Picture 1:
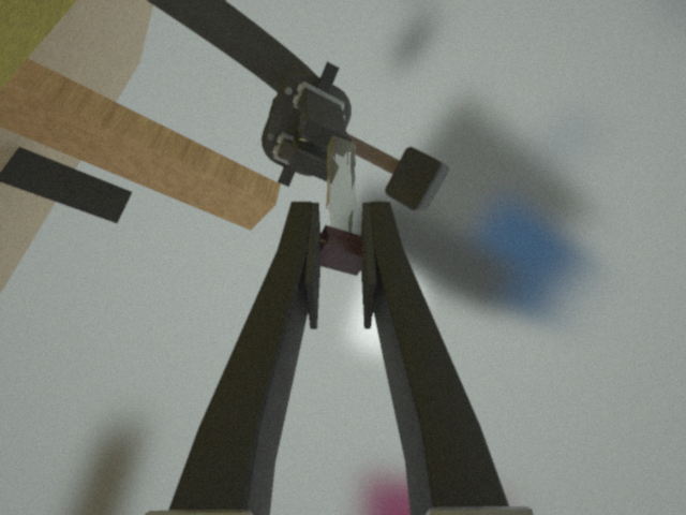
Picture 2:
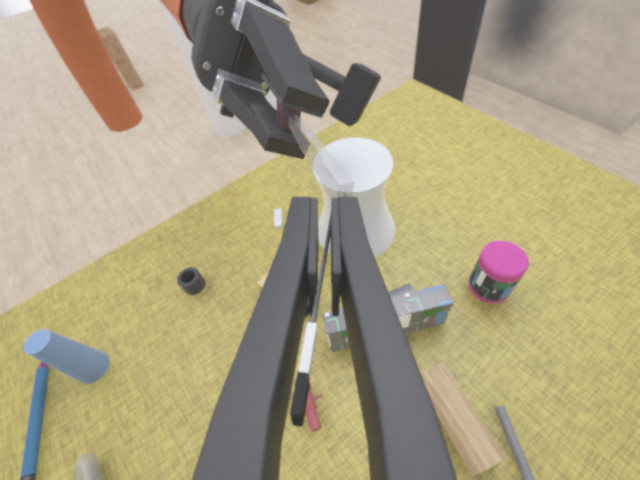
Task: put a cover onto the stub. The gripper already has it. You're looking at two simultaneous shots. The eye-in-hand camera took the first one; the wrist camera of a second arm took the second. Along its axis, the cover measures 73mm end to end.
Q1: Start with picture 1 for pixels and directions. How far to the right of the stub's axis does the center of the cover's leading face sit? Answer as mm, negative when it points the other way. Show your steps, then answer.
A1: Leading end at (341, 145), stub at (320, 146)
Gap along the axis ≈ 1.6 mm
Pushed straight on, it lands at (340, 144)
Its miss has a component of 20.7 px to the right
Scale that way ≈ 2.14 px/mm
Offset = 20.7 / 2.14 = 9.7 mm
=> 9.7

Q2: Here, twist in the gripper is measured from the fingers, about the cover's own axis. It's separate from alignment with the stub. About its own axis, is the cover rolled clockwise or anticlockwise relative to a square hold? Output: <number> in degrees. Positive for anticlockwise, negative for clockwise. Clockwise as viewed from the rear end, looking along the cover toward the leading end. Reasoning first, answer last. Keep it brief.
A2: Across its leading end, its midline runs from (329, 140) to (352, 149)
Square in the fingers, that would run from (329, 144) to (353, 145)
So it's rolled about 22° clockwise
=> -22

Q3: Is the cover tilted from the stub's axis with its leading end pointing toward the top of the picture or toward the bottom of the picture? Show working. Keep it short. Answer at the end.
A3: Leading end at (341, 145)
50 mm back along its center line: (341, 216)
If it were straight, that would be at (371, 150)
The difference has a component of 67.7 px toward the bottom of the picture
At about 2.88 px/mm, that's 67.7 / 2.88 = 23.5 mm
Its rear end leans asin(23.5 / 50) = 28° that way, so its leading end points toward the top of the picture
=> up

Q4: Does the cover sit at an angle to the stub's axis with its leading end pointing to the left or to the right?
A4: right

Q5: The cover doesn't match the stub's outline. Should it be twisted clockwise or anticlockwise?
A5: clockwise

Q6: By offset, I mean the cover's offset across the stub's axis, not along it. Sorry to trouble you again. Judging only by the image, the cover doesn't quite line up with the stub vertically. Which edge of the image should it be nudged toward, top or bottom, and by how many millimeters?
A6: Bottom, 0.7 mm

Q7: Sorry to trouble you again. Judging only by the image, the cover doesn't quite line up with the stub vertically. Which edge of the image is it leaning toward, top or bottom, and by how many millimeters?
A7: Top, 0.7 mm

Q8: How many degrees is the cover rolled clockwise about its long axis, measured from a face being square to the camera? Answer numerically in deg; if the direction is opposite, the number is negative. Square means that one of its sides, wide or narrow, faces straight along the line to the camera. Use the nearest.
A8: 22
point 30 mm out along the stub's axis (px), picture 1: (331, 149)
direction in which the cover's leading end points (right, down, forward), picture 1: [-0.01, -0.72, 0.69]
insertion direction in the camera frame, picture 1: [-0.21, -0.30, 0.93]
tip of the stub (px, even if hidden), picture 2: (332, 214)
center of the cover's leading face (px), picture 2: (345, 195)
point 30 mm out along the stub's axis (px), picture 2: (339, 171)
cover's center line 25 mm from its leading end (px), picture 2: (320, 160)
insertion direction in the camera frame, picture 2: [-0.13, 0.70, -0.71]
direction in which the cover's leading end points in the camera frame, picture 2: [0.39, 0.67, -0.63]
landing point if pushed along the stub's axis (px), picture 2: (344, 198)

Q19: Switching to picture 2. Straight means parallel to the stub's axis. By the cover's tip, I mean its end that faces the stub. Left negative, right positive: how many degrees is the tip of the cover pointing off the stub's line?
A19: 30°

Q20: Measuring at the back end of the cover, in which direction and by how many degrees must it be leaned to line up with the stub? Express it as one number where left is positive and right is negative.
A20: -30°
